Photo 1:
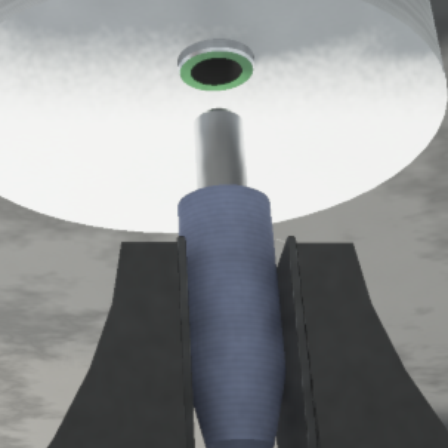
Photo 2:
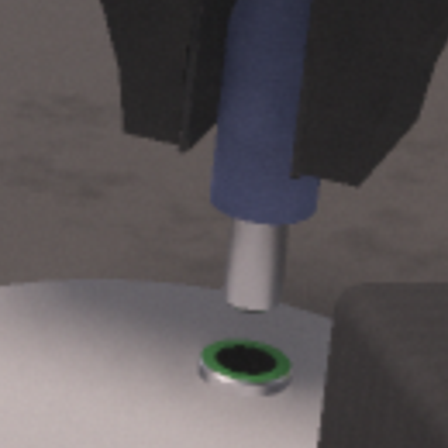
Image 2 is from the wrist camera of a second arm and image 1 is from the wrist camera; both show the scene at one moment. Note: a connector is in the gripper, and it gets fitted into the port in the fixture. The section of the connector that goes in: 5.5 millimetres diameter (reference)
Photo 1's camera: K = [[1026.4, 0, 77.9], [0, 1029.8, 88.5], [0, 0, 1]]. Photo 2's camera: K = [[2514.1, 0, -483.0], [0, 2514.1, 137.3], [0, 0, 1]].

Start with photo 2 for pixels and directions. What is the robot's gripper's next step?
It's lined up and straight, so slide it straight in.
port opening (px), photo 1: x=216, y=71
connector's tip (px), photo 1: x=217, y=116
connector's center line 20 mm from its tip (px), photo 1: x=229, y=285
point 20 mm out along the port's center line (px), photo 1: x=227, y=231
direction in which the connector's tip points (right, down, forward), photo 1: [0.01, -0.85, 0.53]
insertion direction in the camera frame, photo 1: [0.01, -0.85, 0.53]
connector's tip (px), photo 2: x=250, y=304
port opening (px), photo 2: x=245, y=360
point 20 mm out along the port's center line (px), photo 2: x=267, y=175
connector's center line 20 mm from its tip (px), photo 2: x=272, y=115
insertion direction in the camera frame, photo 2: [0.01, 0.91, 0.41]
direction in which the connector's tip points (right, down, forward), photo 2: [0.01, 0.91, 0.41]
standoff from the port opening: 6.1 mm
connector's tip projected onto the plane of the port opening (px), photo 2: x=244, y=359
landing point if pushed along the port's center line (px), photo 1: x=214, y=71
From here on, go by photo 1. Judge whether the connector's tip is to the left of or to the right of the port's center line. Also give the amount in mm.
0.2 mm left
